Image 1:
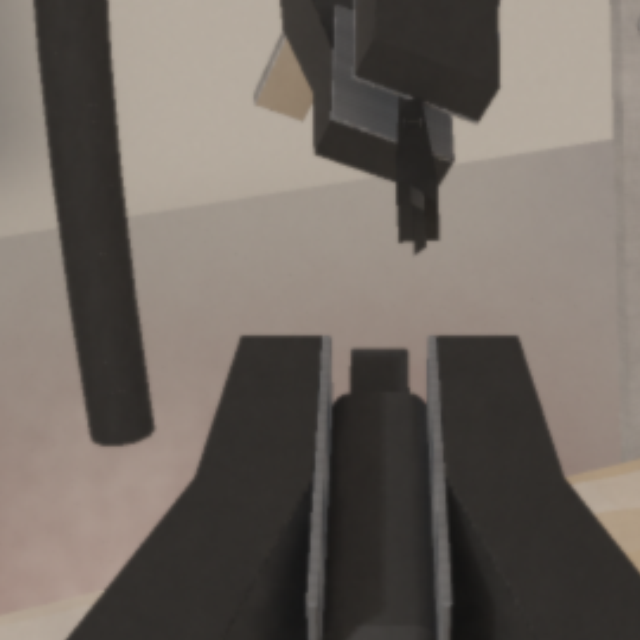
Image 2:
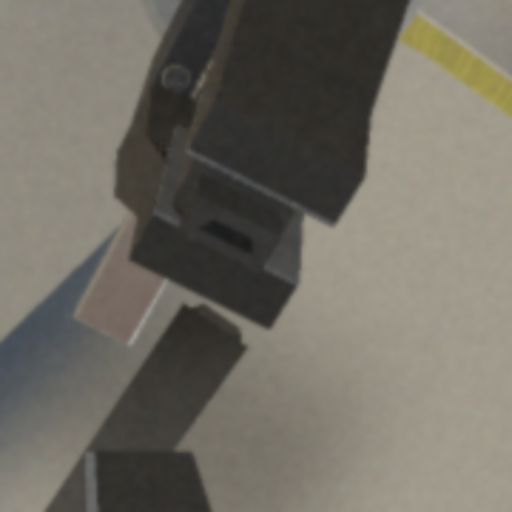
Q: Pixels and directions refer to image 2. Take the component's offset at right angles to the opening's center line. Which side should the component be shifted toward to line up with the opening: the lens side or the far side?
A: the far side
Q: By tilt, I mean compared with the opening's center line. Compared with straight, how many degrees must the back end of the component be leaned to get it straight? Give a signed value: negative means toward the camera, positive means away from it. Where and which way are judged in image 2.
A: +4°
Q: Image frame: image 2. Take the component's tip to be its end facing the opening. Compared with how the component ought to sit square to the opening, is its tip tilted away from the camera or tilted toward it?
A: Away from the camera
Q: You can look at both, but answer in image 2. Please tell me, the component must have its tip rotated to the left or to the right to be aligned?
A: To the left.
